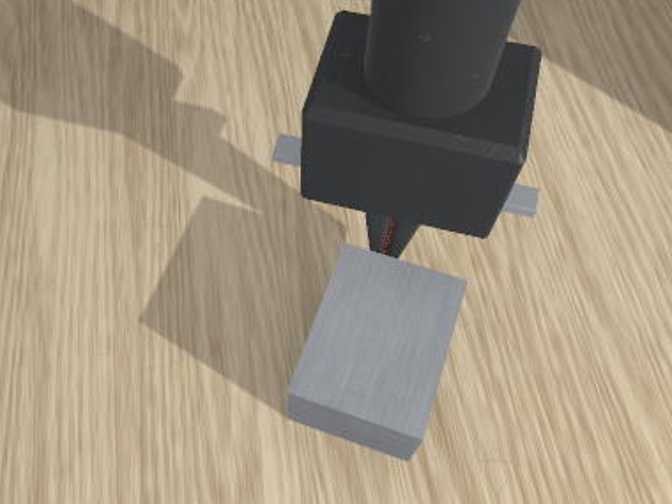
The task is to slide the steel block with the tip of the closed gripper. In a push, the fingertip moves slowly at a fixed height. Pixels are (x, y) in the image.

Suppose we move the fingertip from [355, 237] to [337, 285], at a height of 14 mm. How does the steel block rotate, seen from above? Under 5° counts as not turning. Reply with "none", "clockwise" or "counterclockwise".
counterclockwise
